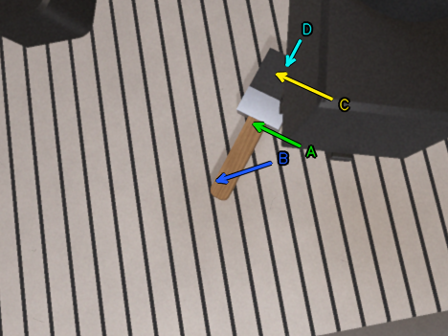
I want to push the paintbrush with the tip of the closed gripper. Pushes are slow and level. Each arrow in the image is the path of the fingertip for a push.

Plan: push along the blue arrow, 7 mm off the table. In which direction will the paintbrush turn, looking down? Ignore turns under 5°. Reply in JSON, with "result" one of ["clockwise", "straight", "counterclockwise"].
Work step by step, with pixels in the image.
The push goes from [270, 163] to [218, 180].
In the image, it goes mostly left.
The center of mass is at [260, 115].
The push's line passes below the center of mass.
Pushing left, below the center of mass, turns it clockwise.
Answer: {"result": "clockwise"}
